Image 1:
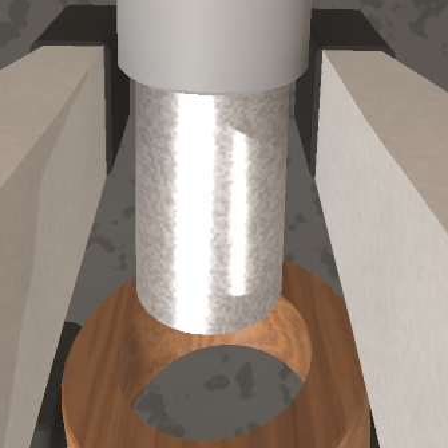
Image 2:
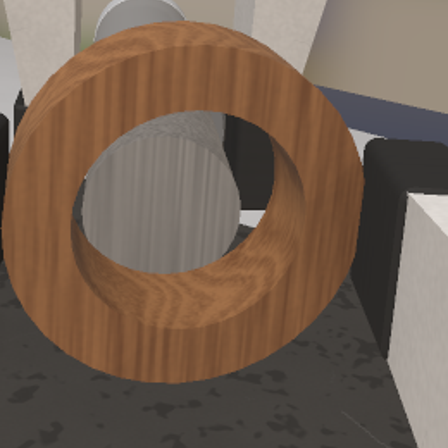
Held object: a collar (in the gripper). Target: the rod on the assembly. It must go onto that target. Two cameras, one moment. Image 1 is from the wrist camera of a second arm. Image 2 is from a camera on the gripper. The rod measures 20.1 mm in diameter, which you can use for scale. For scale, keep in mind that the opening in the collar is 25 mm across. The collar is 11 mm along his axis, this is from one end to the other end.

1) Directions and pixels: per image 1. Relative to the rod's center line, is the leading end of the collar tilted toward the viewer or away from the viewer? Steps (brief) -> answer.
Leading end at (214, 346)
10 mm back along its center line: (220, 412)
If it were straight, that would be at (212, 414)
The difference has a component of 2.2 px away from the viewer
At about 6.77 px/mm, that's 2.2 / 6.77 = 0.3 mm
Its rear end leans asin(0.3 / 10) = 2° that way, so its leading end points toward the viewer
Answer: Toward

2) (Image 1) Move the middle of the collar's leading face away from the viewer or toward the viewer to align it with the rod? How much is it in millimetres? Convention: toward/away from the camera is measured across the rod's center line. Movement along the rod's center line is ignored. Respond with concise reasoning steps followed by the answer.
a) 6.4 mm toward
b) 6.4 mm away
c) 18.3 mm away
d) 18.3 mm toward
Image 1: leading end at (214, 346), rod at (209, 279)
Image 2: leading end at (173, 179), rod at (161, 212)
Let g be the gap along the axis, d the offset away from image 1's camera, and s the offset to the right in image 1
s ≈ 0.8 mm
In image 1 it looks 7.7 mm out along the axis: 0.81 g - 0.59 d = 7.7
In image 2 it looks -3.6 mm out along the axis: 0.42 g + 0.9 d + 0.14 s = -3.6
Solving: g = 4.9 mm, d = -6.4 mm
Answer: b

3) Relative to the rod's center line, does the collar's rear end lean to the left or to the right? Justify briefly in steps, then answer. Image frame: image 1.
Leading end at (214, 346)
10 mm back along its center line: (220, 412)
If it were straight, that would be at (212, 414)
The difference has a component of 7.9 px to the right
At about 7.57 px/mm, that's 7.9 / 7.57 = 1.0 mm
Its rear end leans asin(1.0 / 10) = 6° that way, so its leading end points to the left
Answer: Right

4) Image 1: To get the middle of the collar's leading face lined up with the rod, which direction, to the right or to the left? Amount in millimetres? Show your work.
Leading end at (214, 346), rod at (209, 279)
Gap along the axis ≈ 4.8 mm
Pushed straight on, it lands at (214, 313)
Its miss has a component of 6.3 px to the right
Scale that way ≈ 7.49 px/mm
Offset = 6.3 / 7.49 = 0.8 mm
Answer: 0.8 mm left
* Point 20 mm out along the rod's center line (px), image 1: (206, 406)
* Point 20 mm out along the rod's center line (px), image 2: (171, 296)
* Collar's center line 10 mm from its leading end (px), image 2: (188, 218)
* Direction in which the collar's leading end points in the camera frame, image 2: [-0.18, -0.25, 0.95]
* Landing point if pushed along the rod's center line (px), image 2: (171, 164)

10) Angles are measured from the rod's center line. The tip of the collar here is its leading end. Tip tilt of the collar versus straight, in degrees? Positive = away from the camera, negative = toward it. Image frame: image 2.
-3°

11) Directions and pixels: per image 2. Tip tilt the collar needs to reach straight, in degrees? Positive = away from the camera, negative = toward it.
+3°
